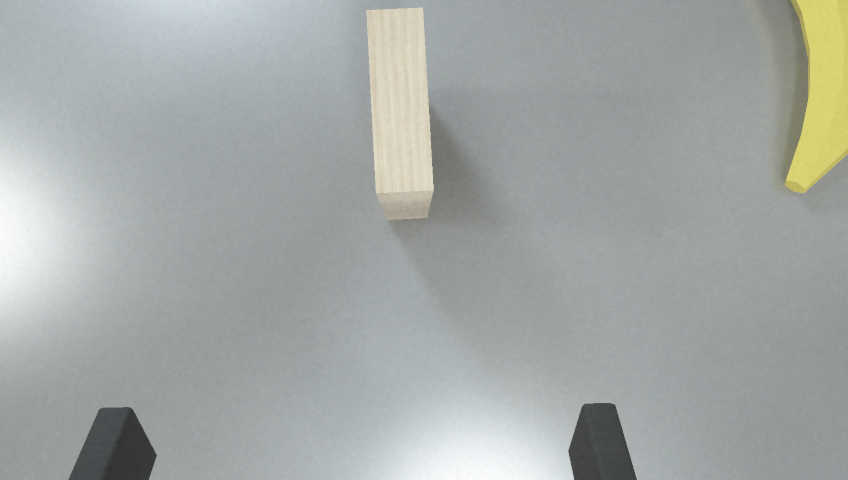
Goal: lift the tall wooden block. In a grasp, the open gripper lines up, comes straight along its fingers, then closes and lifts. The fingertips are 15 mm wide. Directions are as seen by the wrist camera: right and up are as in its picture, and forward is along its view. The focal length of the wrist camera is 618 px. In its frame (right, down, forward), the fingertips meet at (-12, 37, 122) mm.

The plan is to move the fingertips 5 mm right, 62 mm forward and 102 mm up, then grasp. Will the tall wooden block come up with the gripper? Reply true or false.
true

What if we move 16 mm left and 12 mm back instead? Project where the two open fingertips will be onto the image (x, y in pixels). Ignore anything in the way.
(24, 452) and (501, 448)

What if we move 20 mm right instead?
(246, 431) and (673, 427)

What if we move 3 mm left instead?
(131, 431) and (559, 427)

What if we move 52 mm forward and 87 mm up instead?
(230, 63) and (529, 63)

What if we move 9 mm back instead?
(122, 448) and (586, 443)

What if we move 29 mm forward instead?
(200, 394) and (545, 391)
